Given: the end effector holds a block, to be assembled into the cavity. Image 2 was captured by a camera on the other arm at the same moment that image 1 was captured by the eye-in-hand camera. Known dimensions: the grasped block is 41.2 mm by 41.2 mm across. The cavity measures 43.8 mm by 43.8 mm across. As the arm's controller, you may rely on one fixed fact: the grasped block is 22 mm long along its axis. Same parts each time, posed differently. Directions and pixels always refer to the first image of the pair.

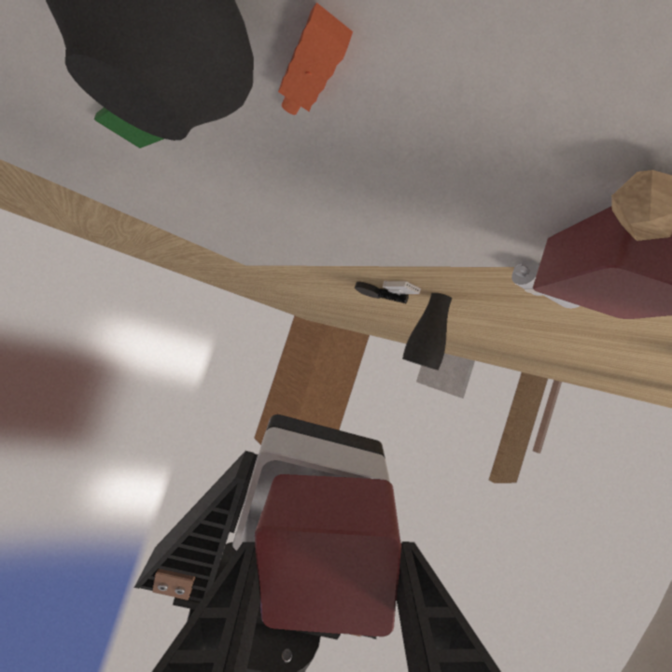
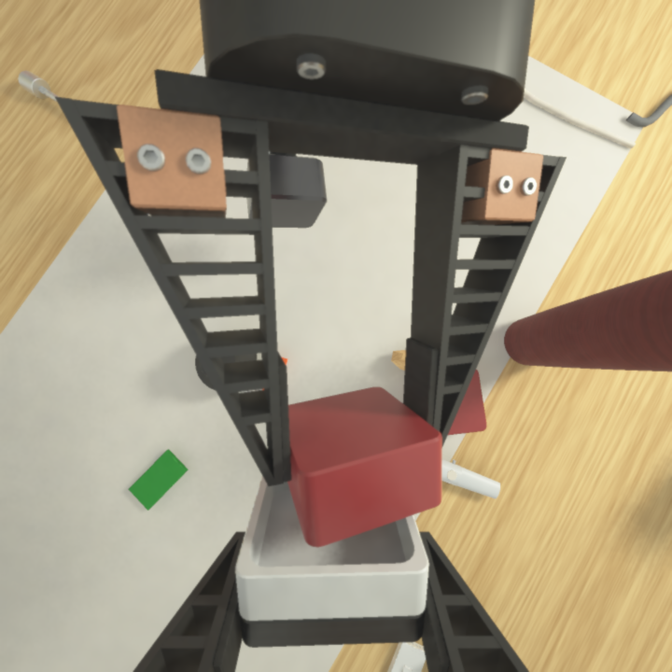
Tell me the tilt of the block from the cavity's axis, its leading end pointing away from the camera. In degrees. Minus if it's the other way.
1
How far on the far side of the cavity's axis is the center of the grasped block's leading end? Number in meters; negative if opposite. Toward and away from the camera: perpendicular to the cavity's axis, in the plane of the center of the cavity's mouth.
-0.0025
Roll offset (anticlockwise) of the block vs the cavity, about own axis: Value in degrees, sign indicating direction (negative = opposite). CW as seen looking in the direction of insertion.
17
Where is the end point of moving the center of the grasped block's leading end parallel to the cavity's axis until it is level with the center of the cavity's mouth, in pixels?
[332, 513]

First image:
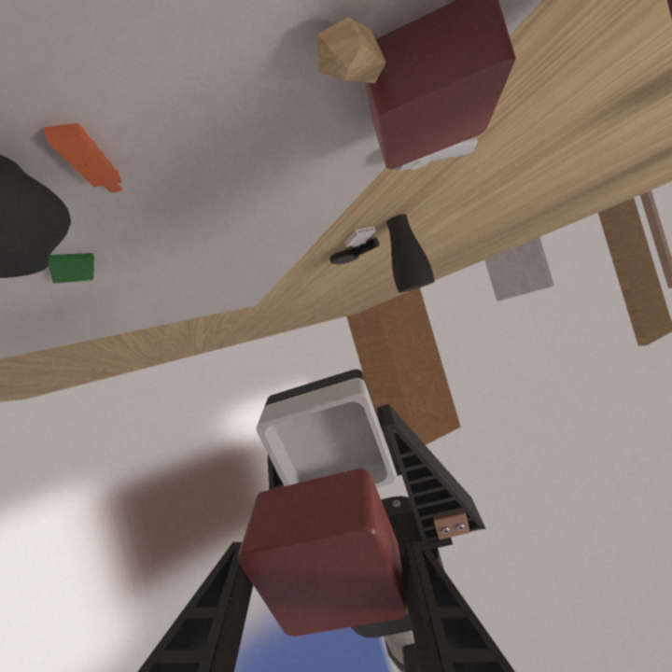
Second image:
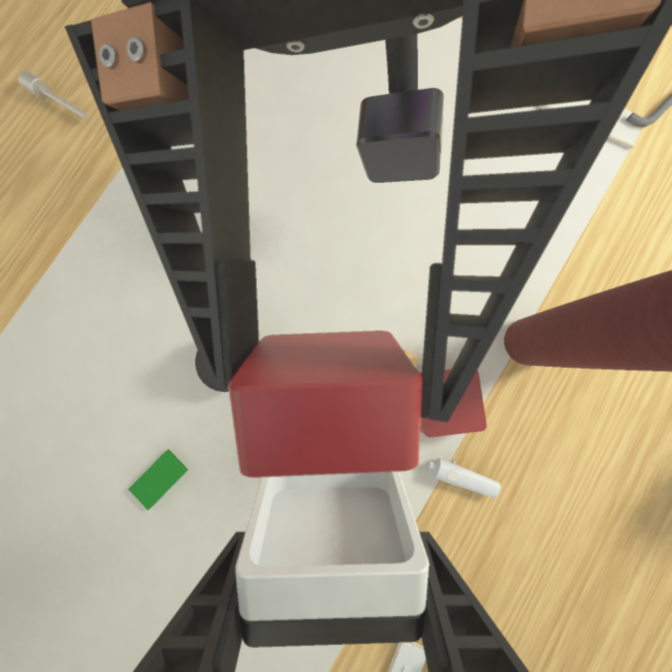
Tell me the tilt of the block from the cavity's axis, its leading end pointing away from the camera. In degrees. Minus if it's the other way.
-2
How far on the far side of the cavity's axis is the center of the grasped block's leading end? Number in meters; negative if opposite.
0.0048
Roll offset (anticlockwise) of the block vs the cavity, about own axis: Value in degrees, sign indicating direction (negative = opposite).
0
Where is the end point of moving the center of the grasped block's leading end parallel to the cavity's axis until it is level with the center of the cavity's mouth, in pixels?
[330, 464]

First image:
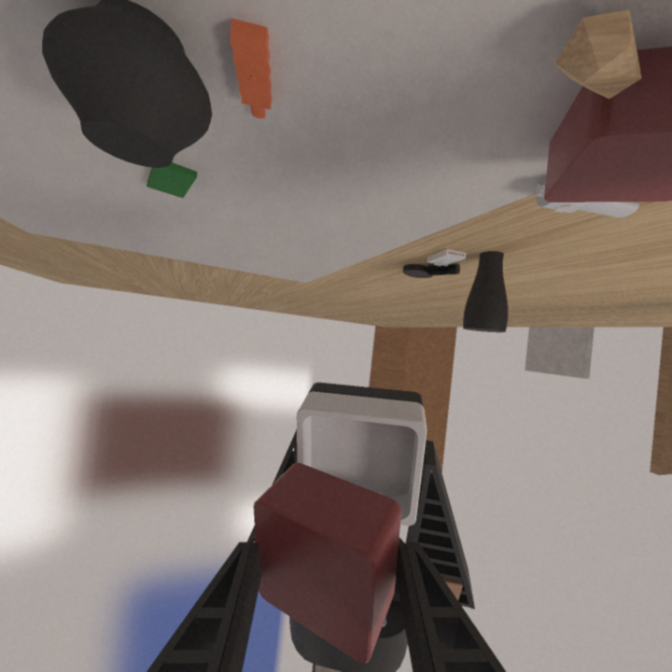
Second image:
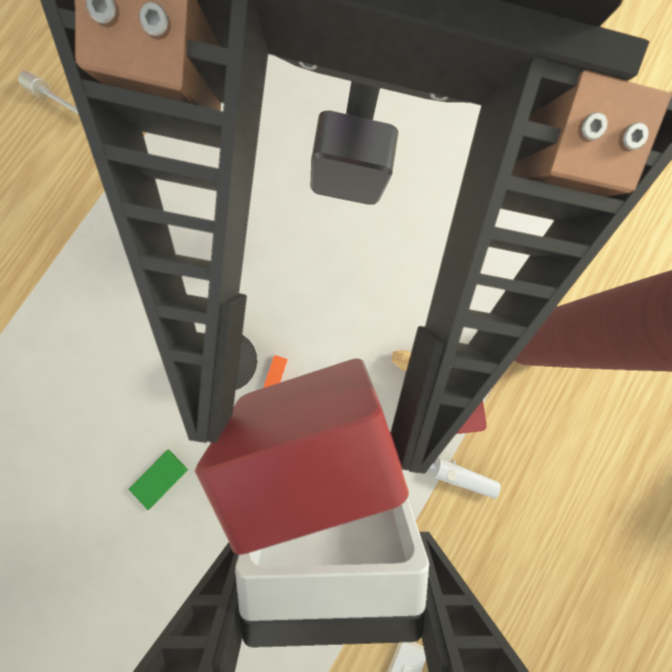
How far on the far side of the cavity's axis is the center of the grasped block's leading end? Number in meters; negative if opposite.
0.0105
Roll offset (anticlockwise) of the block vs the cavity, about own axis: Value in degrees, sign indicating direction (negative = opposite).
1
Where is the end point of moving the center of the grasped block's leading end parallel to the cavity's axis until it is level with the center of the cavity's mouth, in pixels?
[349, 489]
